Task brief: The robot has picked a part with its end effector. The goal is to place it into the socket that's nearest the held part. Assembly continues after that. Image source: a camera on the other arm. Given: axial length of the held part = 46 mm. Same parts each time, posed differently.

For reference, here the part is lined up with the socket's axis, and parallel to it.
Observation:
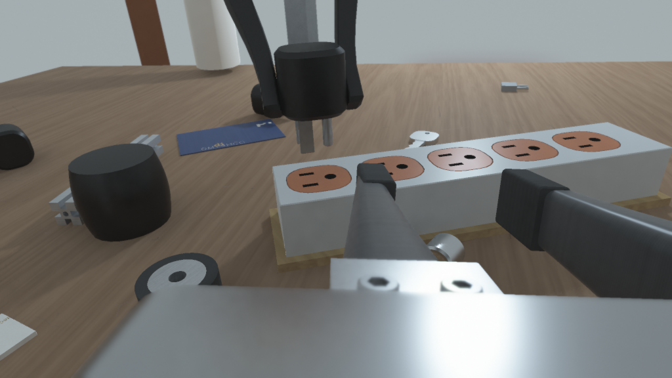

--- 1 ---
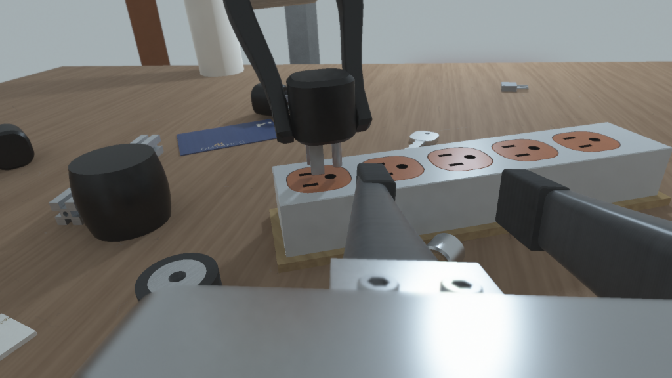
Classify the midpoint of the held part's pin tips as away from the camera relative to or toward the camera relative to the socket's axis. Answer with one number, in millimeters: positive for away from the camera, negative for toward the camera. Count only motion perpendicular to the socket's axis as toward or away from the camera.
2

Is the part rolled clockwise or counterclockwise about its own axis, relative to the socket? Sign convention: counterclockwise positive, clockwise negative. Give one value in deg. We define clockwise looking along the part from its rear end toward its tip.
0

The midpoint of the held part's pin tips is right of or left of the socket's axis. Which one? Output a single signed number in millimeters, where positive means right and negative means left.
4

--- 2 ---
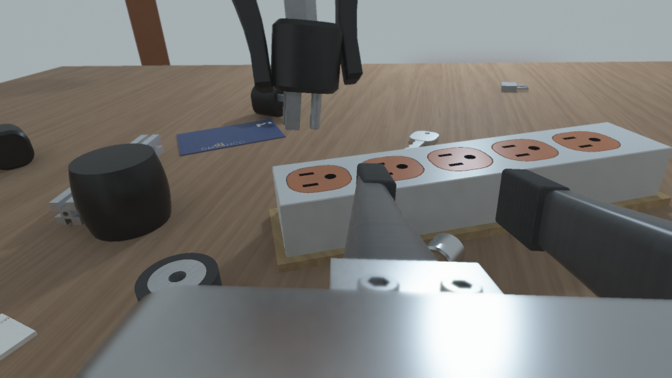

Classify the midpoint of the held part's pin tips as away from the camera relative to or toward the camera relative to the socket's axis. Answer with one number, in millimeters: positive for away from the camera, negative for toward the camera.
-2

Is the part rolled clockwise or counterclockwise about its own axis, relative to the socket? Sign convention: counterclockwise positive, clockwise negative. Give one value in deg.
0

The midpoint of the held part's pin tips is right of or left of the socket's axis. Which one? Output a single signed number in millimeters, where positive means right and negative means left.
-6

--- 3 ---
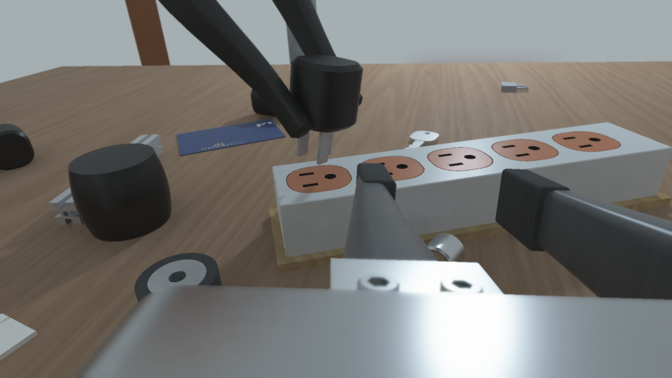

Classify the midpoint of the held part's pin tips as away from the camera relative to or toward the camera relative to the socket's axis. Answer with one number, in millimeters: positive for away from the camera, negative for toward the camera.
2

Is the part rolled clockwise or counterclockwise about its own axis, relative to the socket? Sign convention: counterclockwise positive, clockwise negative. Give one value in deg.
39

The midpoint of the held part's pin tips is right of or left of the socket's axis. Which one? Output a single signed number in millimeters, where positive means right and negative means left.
1

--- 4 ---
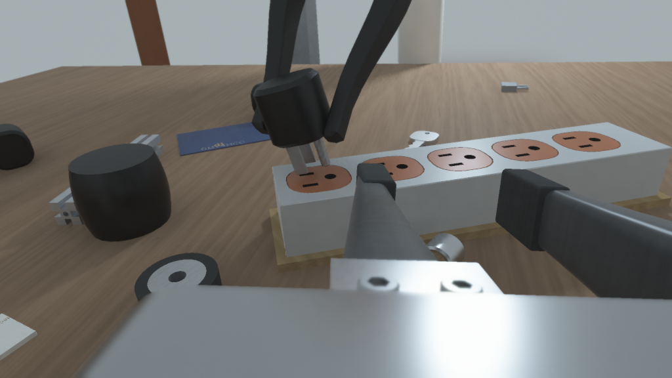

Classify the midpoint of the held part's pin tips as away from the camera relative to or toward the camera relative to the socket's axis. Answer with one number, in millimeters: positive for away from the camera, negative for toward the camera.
6

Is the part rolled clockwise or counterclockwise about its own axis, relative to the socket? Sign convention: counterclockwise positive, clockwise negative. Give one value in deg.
-29

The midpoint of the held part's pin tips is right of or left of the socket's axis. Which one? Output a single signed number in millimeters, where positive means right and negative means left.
-1

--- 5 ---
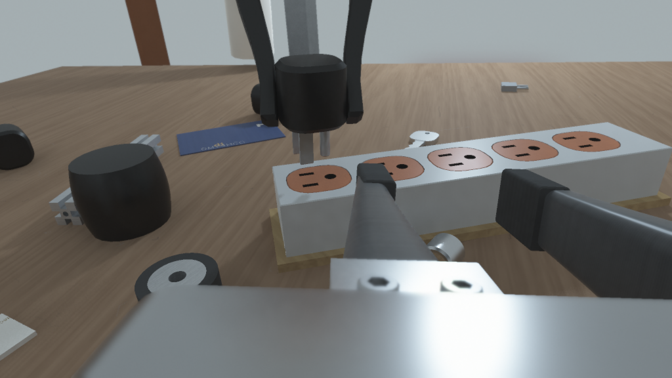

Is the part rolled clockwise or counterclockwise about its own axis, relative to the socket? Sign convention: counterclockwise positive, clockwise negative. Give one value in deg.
7

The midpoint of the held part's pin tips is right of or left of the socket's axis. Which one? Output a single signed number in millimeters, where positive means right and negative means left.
-2

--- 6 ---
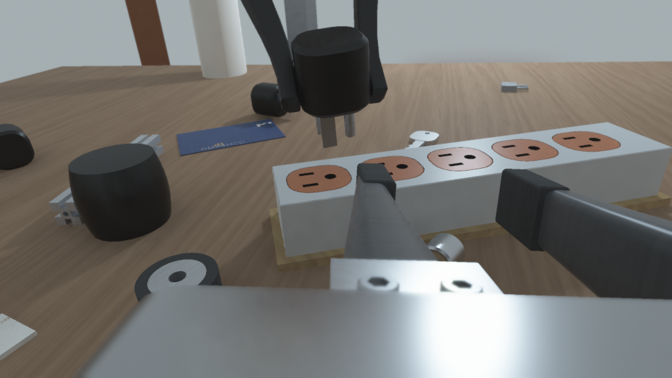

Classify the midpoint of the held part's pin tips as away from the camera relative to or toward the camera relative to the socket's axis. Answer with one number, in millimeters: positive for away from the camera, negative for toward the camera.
-6

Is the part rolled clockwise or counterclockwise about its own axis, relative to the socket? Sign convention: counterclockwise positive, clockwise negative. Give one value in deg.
0

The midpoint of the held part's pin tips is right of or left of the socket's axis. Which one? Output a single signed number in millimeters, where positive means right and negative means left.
10

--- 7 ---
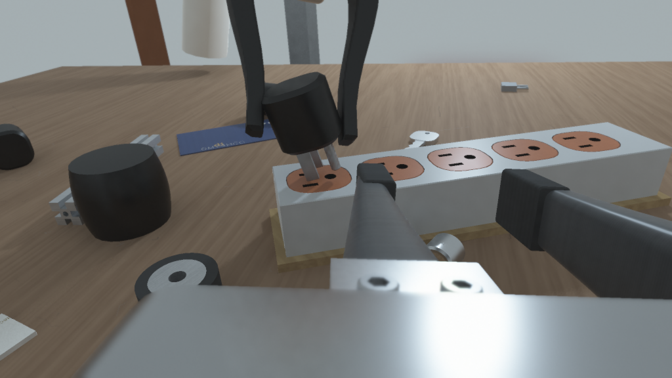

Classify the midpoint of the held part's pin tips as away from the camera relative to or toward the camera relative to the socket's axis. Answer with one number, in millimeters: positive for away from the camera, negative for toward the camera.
2

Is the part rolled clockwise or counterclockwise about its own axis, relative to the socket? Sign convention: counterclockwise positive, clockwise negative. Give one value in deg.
-20

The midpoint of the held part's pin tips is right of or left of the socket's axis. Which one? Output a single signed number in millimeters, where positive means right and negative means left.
4
